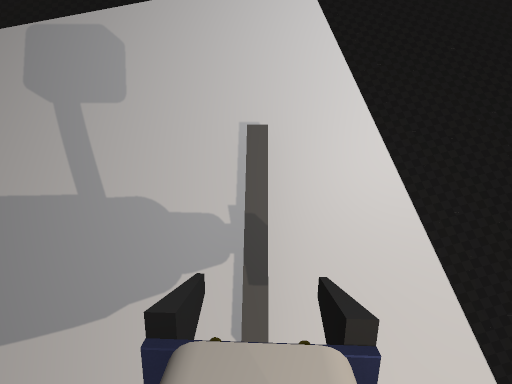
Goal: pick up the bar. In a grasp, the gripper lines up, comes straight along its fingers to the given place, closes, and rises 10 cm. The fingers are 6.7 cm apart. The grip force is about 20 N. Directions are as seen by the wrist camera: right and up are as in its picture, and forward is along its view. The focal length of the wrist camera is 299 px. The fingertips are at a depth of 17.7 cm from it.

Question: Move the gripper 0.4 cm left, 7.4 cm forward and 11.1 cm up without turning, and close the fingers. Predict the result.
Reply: The fingers miss it, and close on air.

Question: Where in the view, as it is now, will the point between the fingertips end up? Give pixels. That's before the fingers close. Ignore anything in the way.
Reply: [255, 125]

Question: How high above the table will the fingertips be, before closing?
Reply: 5.8 cm

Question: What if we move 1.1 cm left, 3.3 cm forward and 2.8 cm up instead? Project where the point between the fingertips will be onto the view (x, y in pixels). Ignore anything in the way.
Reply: [245, 230]

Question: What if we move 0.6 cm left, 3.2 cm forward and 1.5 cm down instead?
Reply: [251, 291]
